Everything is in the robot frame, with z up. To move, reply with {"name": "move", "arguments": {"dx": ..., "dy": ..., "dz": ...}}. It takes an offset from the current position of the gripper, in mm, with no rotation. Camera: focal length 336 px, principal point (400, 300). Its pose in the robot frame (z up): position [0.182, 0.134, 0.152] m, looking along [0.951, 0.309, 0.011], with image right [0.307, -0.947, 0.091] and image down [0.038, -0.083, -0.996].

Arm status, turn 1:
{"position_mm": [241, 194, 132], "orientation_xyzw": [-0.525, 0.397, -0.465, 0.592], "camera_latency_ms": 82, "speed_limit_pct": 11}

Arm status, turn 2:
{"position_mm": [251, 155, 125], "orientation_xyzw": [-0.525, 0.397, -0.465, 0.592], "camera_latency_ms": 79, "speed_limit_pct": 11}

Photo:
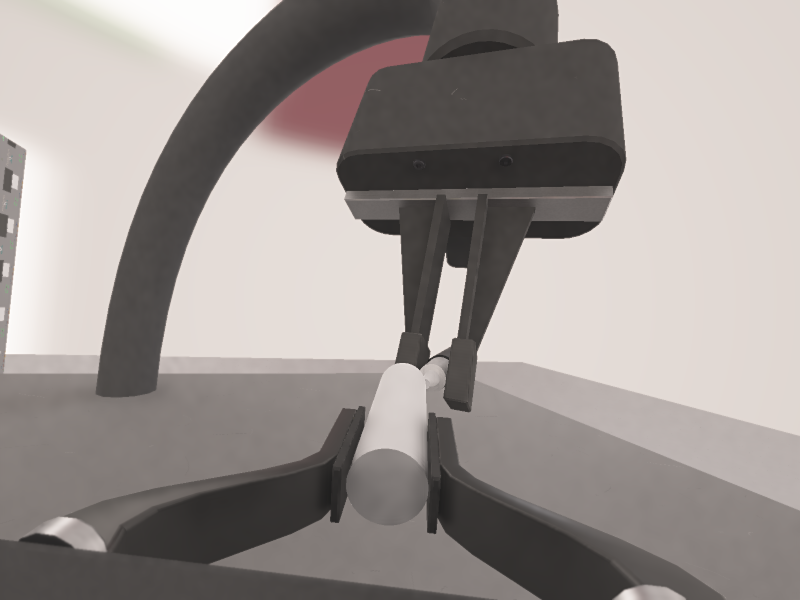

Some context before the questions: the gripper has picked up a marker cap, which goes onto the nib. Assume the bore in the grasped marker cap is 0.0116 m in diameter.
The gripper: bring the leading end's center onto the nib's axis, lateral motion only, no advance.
{"name": "move", "arguments": {"dx": 0, "dy": -6, "dz": 0}}
